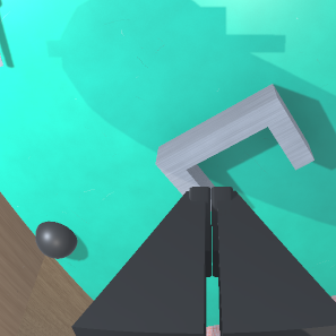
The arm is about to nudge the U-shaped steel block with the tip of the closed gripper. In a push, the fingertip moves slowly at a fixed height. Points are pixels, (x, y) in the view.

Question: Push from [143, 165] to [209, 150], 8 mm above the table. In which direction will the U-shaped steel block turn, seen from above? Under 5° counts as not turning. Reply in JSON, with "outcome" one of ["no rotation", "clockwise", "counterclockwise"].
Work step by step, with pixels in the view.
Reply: In the view, it goes mostly right.
The center of mass is at [229, 146].
The push's line passes through the center of mass.
Pushing right, through the center of mass, slides it with almost no turn.
Answer: {"outcome": "no rotation"}
